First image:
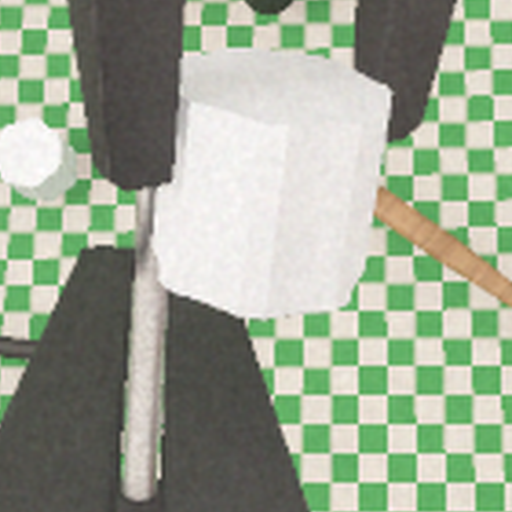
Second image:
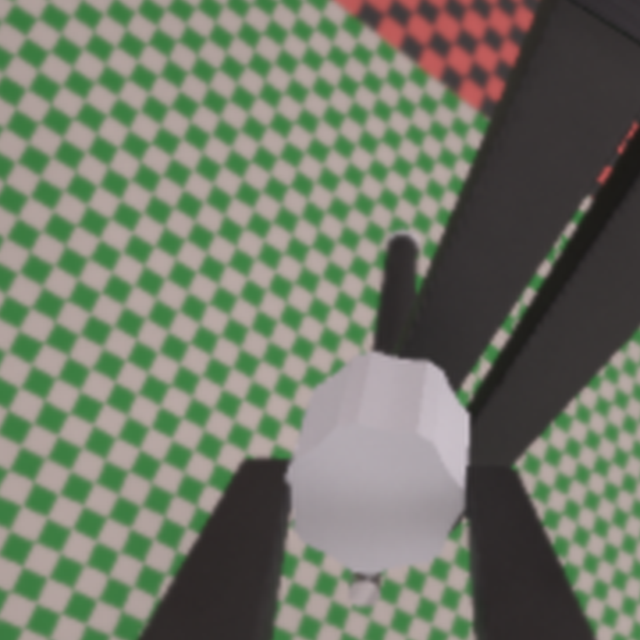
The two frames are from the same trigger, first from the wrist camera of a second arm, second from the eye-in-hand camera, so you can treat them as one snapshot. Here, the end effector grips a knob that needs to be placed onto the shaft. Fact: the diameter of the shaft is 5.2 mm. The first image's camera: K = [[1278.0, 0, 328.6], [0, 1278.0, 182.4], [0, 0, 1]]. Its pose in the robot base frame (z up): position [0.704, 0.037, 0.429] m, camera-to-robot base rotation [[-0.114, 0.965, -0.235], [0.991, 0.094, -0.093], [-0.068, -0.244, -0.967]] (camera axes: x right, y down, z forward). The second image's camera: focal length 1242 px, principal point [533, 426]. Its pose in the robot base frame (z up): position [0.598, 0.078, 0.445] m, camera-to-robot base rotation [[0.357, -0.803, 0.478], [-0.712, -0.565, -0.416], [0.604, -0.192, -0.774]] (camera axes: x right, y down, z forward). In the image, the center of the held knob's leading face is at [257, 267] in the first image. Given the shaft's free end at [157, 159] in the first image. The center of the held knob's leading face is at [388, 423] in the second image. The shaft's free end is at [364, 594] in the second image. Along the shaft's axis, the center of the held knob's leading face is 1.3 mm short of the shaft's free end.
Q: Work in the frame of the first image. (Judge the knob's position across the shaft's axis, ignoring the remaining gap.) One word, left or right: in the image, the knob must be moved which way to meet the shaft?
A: left
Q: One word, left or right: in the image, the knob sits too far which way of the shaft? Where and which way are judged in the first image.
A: right
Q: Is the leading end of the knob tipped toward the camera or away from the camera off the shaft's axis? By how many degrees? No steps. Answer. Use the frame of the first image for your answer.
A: Toward, 2°
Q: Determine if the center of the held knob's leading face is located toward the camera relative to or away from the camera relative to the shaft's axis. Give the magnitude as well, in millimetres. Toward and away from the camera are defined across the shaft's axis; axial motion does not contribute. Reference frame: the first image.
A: Toward, 30.1 mm
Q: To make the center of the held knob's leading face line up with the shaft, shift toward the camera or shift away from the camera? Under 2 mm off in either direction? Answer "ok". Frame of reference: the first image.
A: Away
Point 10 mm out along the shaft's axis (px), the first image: [161, 89]
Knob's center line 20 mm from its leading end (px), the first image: [277, 100]
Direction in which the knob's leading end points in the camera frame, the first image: [-0.13, 0.91, 0.39]
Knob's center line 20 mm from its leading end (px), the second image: [375, 493]
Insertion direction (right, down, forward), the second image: [-0.05, -0.48, 0.88]
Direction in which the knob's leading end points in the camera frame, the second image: [-0.02, -0.48, 0.88]
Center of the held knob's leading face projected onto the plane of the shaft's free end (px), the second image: [388, 419]
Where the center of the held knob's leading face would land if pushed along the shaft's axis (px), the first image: [256, 277]
